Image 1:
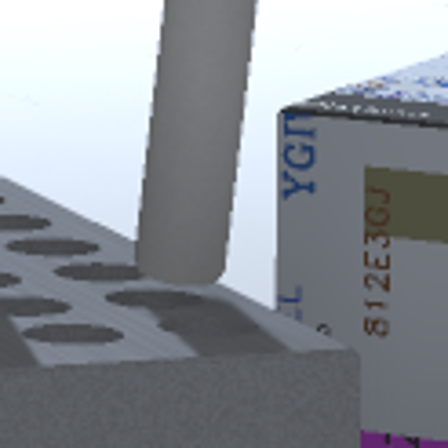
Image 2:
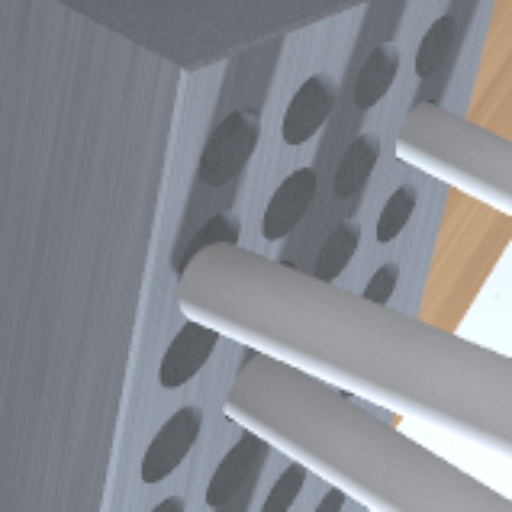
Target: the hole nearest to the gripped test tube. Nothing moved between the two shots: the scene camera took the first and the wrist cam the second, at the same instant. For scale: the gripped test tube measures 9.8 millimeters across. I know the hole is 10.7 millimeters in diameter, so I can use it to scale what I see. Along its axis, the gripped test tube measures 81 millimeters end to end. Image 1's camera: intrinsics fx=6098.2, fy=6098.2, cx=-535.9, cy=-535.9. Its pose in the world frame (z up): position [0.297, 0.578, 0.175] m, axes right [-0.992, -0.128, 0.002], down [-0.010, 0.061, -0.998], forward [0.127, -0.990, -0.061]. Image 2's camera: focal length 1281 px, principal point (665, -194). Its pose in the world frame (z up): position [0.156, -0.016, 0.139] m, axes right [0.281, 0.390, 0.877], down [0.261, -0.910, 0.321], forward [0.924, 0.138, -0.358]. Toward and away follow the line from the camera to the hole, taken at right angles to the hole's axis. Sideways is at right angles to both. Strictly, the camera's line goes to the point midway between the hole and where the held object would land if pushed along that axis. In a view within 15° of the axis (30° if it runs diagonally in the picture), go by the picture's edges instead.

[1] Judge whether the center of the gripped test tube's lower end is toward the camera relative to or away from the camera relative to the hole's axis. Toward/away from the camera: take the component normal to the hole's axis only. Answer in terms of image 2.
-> toward

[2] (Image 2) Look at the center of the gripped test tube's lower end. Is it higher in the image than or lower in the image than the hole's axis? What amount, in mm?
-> lower, 3.1 mm

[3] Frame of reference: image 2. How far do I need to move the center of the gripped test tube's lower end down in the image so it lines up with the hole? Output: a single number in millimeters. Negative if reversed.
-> -3.1

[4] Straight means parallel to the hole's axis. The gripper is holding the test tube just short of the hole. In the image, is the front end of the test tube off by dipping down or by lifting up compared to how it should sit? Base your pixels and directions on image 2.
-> down

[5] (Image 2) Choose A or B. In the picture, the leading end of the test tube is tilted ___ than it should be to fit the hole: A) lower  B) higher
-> A

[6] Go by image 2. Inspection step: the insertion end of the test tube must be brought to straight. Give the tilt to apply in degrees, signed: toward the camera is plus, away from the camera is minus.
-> 8°

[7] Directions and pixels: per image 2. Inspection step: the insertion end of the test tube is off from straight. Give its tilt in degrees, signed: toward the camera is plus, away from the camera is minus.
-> -8°

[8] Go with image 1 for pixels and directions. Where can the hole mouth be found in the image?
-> (154, 299)

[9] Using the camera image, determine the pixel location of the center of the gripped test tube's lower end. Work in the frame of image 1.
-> (178, 271)

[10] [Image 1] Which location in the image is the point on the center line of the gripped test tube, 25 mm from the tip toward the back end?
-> (205, 48)

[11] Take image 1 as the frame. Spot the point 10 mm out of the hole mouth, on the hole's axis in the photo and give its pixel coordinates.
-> (155, 205)

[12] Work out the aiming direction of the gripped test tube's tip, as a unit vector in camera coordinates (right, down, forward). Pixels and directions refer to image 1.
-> [-0.09, 0.97, 0.22]

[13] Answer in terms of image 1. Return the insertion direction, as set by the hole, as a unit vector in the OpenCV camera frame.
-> [0.00, 1.00, 0.06]

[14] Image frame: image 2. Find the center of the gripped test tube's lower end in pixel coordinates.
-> (205, 278)

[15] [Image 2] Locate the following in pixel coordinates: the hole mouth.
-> (210, 250)

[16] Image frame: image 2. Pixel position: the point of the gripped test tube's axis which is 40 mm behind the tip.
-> (466, 391)

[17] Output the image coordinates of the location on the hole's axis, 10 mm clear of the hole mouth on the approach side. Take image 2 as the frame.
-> (270, 285)

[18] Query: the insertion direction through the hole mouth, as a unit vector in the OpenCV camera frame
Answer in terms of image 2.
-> [-0.88, -0.32, 0.36]

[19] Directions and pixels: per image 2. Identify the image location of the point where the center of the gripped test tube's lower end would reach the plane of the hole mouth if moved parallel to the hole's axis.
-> (190, 269)

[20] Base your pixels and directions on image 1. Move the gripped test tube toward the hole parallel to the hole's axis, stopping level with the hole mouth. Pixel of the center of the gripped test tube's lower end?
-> (178, 295)

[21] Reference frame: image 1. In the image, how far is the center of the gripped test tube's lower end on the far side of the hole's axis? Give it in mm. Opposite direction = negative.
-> 2.4

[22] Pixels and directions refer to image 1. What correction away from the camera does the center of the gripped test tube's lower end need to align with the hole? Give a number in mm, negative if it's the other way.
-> -2.4
